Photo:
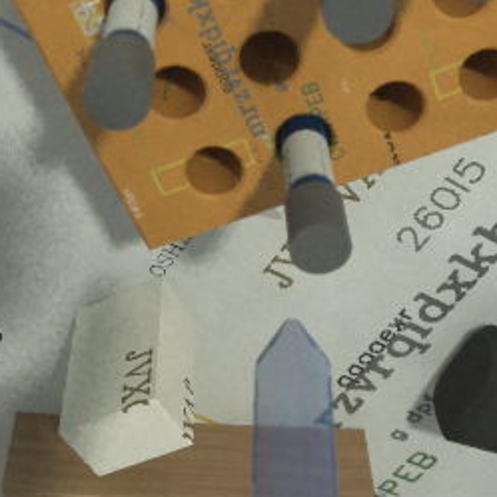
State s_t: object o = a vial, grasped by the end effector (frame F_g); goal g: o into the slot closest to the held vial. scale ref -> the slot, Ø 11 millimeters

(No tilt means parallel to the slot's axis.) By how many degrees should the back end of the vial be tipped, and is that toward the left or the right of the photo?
3.2°, toward the right.
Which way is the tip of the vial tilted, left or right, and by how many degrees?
Right, 3.2 degrees
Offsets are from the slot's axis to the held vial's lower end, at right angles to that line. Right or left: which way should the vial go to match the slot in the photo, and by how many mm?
Right, 1 mm
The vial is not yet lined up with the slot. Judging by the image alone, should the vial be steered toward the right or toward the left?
Toward the right
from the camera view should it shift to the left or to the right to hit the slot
to the right
